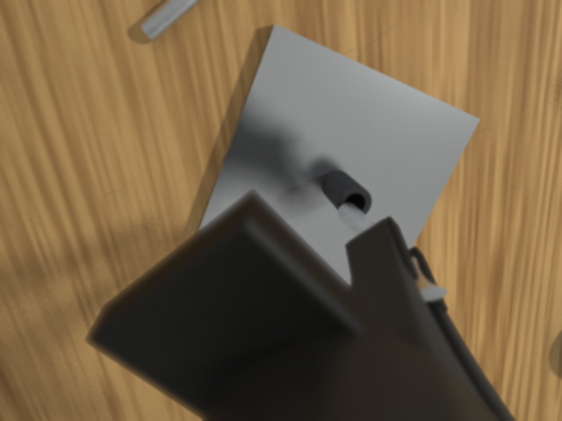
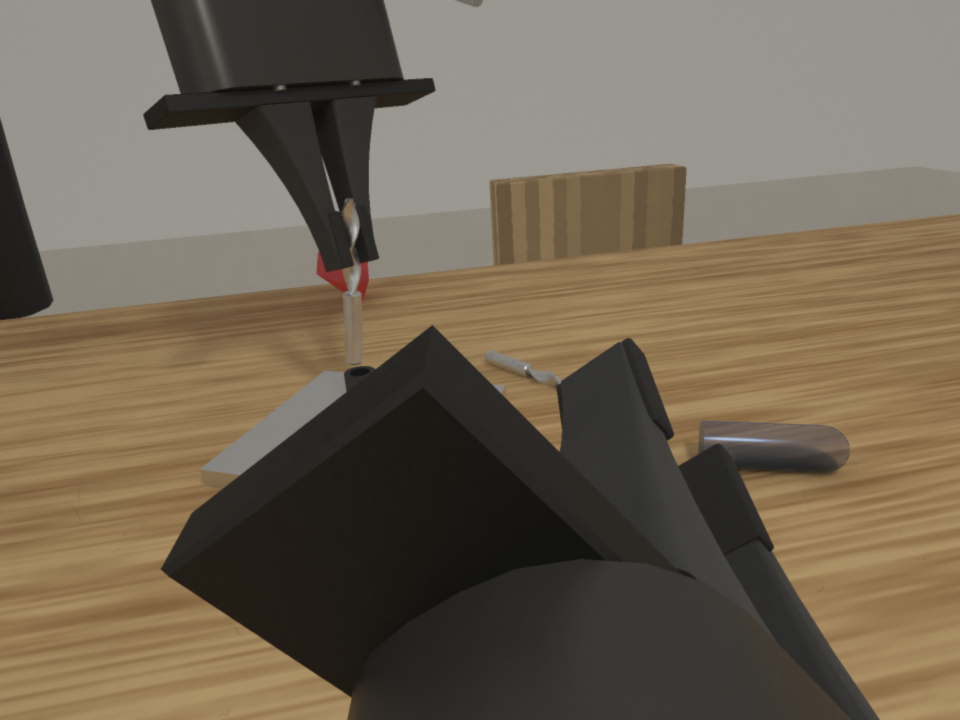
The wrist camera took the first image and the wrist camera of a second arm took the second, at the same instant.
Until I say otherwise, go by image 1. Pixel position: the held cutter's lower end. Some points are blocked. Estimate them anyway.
(346, 212)

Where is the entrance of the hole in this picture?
(355, 203)

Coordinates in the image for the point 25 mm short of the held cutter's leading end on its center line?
(367, 232)

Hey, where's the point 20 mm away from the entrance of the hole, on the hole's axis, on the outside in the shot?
(374, 222)

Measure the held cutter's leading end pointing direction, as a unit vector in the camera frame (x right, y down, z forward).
[-0.12, -0.26, 0.96]

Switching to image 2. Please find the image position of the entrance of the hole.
(359, 372)

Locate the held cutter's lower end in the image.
(354, 362)

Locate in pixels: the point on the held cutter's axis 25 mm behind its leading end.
(352, 307)

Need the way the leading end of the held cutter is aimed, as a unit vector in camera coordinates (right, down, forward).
[-0.03, 0.94, 0.33]

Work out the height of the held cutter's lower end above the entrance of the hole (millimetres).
3.0

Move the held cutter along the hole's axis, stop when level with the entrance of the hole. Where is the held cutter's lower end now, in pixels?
(355, 368)

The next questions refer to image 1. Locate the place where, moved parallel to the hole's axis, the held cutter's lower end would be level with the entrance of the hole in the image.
(344, 209)

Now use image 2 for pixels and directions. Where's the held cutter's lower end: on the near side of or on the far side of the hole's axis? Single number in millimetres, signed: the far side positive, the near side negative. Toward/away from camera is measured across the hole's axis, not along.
4.5

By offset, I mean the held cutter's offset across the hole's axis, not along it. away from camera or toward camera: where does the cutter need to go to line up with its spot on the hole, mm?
toward camera, 4.5 mm

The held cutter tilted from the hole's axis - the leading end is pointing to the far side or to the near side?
near side

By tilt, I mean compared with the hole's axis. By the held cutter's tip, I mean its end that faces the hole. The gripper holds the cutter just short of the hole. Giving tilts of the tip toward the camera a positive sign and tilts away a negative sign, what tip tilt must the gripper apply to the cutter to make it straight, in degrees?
-2.0°

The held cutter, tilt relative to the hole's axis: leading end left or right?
left

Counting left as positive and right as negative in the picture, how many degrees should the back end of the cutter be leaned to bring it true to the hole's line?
5.7°

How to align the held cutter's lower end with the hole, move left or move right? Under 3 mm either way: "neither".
neither

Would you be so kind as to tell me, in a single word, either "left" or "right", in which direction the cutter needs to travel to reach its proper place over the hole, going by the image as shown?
right

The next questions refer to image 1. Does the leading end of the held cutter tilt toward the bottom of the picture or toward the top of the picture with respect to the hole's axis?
down

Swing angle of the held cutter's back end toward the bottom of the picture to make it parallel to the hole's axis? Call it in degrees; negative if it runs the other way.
5.4

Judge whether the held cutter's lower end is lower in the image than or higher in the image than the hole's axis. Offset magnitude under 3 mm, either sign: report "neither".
neither

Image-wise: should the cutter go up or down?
Up
